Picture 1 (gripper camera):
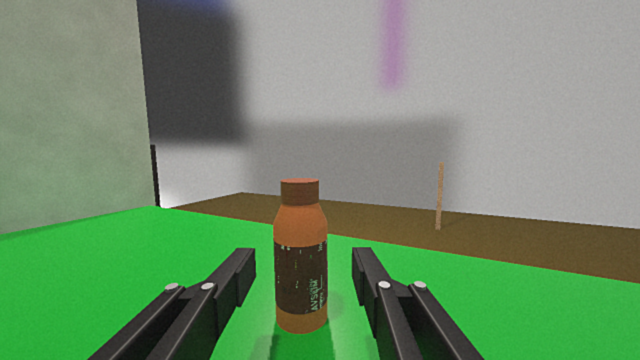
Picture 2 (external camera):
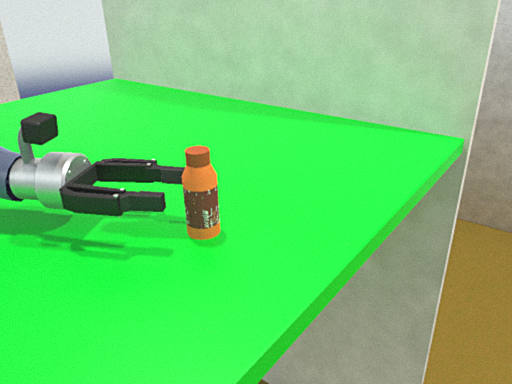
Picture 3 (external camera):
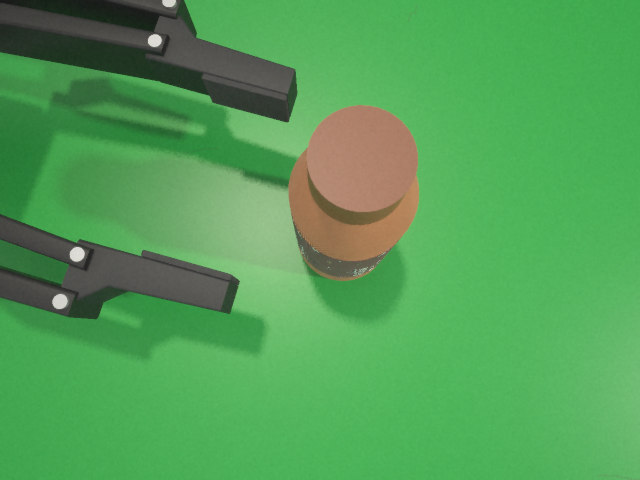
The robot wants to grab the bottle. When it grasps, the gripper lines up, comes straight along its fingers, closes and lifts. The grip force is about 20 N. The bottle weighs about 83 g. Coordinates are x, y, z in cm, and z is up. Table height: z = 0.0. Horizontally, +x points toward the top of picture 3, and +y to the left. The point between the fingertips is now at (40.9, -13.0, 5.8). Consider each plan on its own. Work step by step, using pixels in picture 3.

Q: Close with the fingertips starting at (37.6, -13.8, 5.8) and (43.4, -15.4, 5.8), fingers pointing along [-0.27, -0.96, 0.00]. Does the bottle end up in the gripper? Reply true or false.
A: Open fingertips: (285, 291) and (333, 125)
Their height above the table: 5.8 cm
Way in: clear.
The fingers overlap it by 0.7 cm from their tips.
They meet a corner or a slope.
That's too steep for friction to hold.
Answer: false

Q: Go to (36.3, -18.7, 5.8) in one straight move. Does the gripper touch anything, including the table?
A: Path of the gripper's tip: (262, 192) to (434, 331)
Height above the table: 5.8 cm to 5.8 cm
After 2.2 cm, a finger hits the bottle at (336, 140).
Answer: Yes

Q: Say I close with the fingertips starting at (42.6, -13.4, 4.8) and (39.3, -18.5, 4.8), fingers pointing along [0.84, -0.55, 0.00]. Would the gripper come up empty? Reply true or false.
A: Open fingertips: (278, 154) and (418, 243)
Their height above the table: 4.8 cm
Way in: clear.
The fingers overlap it by 2.4 cm from their tips.
Width at the pads: 3.9 cm
Once gripped, the pads press on it head-on.
Weight: about 83 g
Center of mass: (348, 211)
The pads can hold that.
Answer: false

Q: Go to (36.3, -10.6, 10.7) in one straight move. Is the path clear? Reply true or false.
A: Path of the gripper's tip: (262, 192) to (134, 329)
Height above the table: 5.8 cm to 10.7 cm
Nothing is in the way.
Answer: true

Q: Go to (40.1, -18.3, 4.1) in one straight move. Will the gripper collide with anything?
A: Path of the gripper's tip: (262, 192) to (410, 227)
Height above the table: 5.8 cm to 4.1 cm
Nothing is in the way.
Answer: No.

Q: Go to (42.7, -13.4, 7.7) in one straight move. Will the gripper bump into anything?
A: Path of the gripper's tip: (262, 192) to (269, 119)
Height above the table: 5.8 cm to 7.7 cm
Nothing is in the way.
Answer: No.
